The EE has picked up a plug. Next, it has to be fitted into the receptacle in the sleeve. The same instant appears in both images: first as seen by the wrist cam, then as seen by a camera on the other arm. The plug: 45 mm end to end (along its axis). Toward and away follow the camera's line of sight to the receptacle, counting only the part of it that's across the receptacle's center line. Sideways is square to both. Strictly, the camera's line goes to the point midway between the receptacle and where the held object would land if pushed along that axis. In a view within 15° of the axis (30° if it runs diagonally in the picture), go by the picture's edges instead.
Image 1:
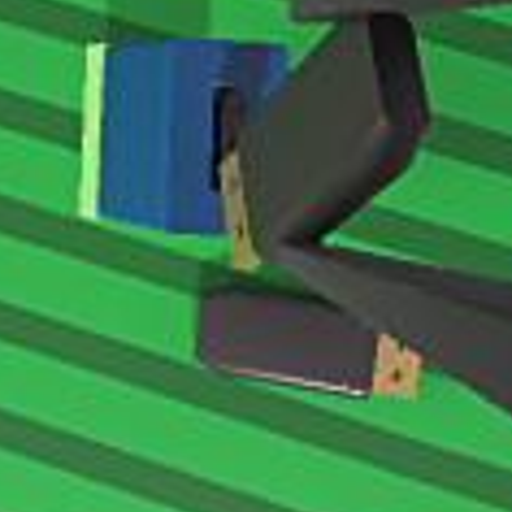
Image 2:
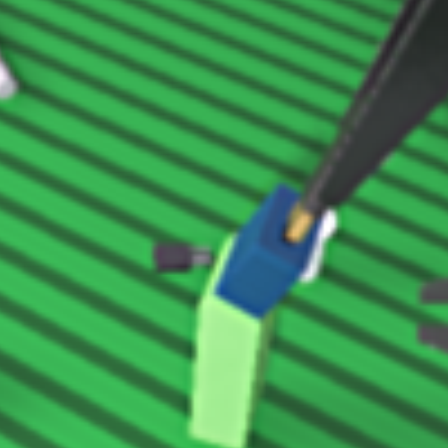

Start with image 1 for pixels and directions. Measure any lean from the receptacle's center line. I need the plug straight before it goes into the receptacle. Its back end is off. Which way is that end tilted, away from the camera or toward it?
Toward the camera.
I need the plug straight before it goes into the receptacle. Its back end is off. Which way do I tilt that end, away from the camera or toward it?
Away from the camera.
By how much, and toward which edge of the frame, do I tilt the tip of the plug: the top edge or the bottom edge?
23.9° toward the top edge
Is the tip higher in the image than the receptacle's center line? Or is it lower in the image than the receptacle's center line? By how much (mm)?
10 mm lower
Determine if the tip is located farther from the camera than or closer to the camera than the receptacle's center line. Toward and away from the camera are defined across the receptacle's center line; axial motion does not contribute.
Closer
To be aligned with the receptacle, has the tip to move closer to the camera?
No
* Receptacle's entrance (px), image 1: (228, 137)
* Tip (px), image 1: (241, 218)
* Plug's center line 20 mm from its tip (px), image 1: (302, 160)
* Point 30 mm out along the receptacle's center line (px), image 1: (333, 143)
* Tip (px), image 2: (294, 230)
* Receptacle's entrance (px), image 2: (293, 226)
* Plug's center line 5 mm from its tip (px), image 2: (304, 216)
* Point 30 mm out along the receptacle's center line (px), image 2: (346, 167)
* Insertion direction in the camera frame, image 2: [-0.44, 0.51, 0.74]
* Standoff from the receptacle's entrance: 10 mm
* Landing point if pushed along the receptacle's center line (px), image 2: (278, 248)
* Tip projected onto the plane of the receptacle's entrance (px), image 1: (212, 213)
